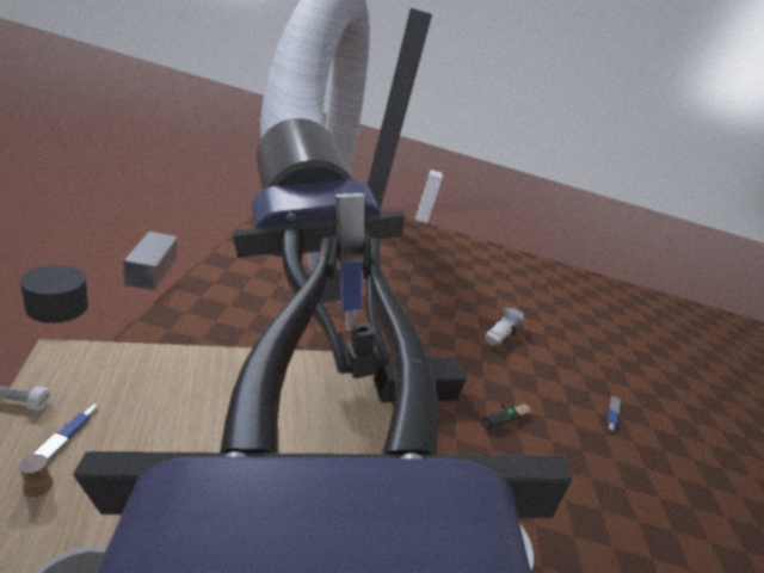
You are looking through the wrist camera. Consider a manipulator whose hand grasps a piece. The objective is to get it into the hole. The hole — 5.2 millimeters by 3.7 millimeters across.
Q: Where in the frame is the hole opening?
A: [362, 329]

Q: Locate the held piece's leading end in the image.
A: [351, 328]

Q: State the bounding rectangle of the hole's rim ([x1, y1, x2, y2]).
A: [356, 326, 368, 332]

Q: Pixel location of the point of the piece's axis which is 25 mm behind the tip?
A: [351, 273]

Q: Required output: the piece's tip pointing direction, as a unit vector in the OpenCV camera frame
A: [-0.02, 0.90, 0.43]

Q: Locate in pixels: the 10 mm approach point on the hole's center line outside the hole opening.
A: [362, 311]

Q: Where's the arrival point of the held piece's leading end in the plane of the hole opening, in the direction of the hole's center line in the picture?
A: [351, 329]

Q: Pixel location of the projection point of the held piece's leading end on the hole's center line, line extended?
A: [362, 328]

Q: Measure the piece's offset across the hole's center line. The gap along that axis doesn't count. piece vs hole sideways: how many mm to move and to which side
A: 4.6 mm, right

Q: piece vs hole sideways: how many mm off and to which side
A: 4.6 mm, left

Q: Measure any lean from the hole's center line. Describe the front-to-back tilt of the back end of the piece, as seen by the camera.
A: Leaning away from the camera

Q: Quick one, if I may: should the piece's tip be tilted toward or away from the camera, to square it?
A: Away

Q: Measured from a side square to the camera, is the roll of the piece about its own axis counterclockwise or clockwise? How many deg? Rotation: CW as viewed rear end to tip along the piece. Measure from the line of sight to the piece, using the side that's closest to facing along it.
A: Unclear from this view: probably between 15.0 degrees clockwise and 22.0 degrees counterclockwise. I'd look again from closer, or from another side.

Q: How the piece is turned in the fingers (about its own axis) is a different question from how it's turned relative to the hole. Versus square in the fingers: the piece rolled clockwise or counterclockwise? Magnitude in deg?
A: Can't tell exactly from this view: probably between 3.0 degrees clockwise and 34.0 degrees counterclockwise. I'd look again from closer, or from another side.

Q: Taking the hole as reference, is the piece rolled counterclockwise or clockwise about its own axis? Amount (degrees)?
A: Unclear from this view: somewhere between 4.0 degrees clockwise and 33.0 degrees counterclockwise. I'd look again from closer, or from another side.
